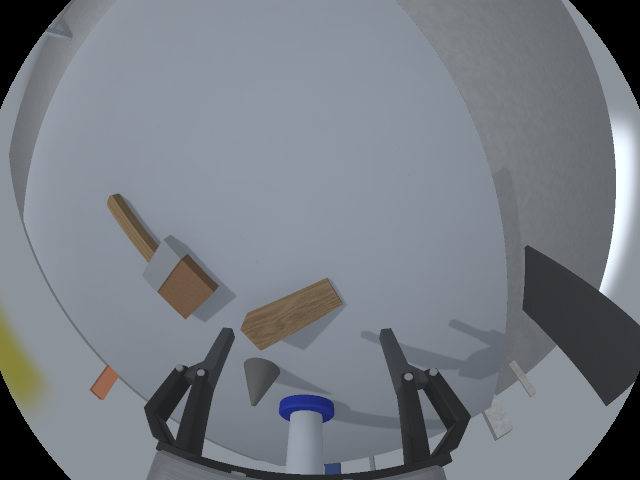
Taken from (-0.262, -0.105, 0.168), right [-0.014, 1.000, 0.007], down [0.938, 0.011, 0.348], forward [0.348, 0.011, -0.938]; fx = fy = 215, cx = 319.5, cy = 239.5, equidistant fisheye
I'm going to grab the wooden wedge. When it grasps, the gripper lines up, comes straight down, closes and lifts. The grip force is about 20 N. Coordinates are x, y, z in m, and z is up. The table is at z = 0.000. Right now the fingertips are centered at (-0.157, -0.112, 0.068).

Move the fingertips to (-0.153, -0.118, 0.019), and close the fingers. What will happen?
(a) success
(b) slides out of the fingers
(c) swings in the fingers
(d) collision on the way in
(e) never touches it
e

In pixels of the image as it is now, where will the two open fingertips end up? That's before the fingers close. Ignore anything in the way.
(246, 297) and (359, 297)

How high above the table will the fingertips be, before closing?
0.019 m

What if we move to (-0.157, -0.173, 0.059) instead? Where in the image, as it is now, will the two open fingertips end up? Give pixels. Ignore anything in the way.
(171, 313) and (289, 325)

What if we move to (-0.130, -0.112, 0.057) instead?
(245, 347) and (370, 348)

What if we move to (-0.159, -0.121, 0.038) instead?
(235, 304) and (360, 305)

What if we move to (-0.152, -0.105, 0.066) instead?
(245, 337) and (387, 336)
